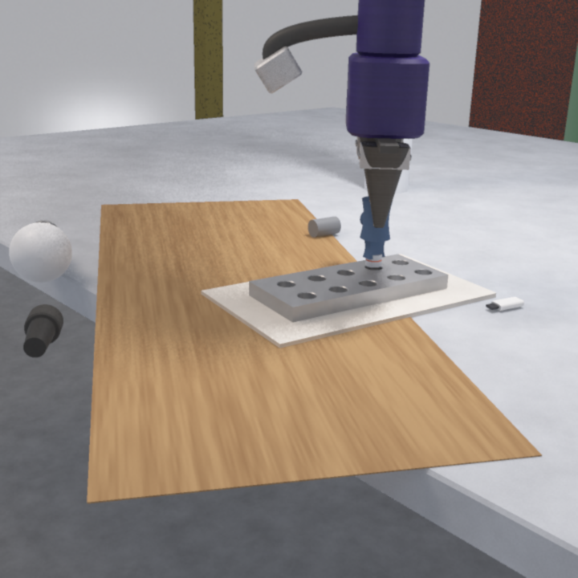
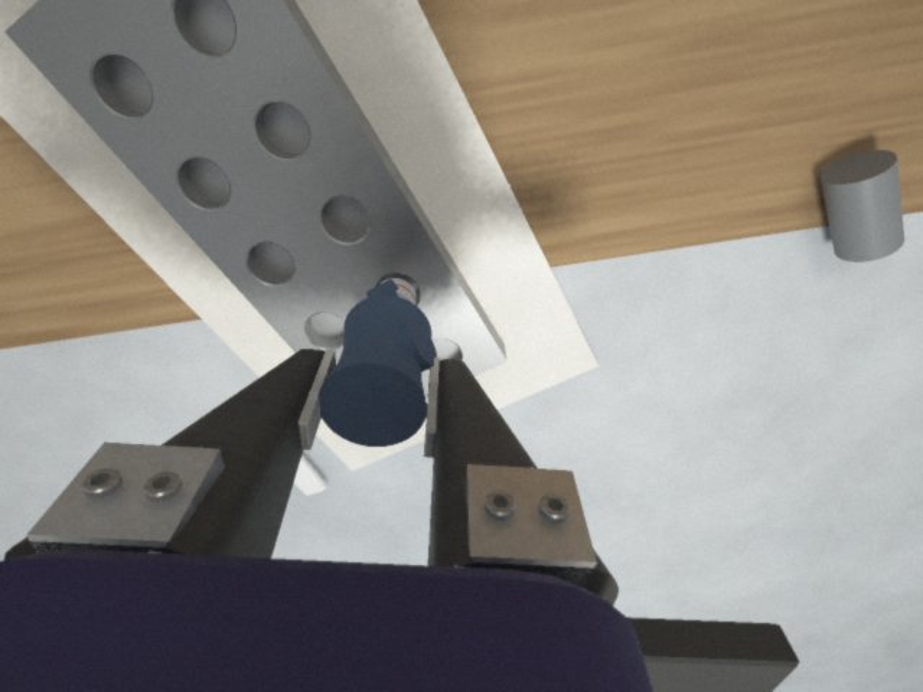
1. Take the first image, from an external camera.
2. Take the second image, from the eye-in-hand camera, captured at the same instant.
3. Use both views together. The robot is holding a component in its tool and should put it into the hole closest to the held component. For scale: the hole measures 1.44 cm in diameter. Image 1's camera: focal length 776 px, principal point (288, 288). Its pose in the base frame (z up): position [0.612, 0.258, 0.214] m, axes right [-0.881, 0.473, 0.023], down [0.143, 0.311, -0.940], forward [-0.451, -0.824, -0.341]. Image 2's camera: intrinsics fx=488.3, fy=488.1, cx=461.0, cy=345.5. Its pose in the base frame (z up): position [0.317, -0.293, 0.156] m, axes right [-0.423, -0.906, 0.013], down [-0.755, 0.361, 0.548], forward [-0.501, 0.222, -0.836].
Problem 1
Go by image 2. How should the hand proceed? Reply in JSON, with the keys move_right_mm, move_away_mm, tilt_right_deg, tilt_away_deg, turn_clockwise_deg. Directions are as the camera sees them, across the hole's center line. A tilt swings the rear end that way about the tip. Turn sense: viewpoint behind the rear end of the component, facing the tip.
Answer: {"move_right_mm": 0.3, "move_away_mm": 0.4, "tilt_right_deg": 0, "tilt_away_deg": 0, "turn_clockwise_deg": 0}
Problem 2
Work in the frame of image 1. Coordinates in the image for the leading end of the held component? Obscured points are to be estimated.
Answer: (373, 265)
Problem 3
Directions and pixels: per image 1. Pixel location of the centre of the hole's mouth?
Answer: (373, 267)
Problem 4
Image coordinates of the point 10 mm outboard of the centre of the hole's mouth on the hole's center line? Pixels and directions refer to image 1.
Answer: (374, 255)
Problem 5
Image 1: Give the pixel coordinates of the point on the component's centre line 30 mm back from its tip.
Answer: (375, 230)
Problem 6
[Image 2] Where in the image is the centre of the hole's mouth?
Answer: (397, 294)
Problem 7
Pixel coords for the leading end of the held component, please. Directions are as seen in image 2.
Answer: (395, 296)
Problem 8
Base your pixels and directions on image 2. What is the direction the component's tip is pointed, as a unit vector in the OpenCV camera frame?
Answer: [-0.02, -0.55, 0.84]
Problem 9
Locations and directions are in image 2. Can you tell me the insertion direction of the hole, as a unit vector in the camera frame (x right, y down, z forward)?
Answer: [-0.01, -0.55, 0.84]
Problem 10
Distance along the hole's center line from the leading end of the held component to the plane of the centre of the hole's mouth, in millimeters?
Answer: 2 mm
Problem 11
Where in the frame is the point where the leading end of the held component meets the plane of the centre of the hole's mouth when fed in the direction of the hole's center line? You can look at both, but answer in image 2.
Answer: (396, 293)
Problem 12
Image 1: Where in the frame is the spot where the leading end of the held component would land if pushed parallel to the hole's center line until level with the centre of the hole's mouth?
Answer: (373, 267)
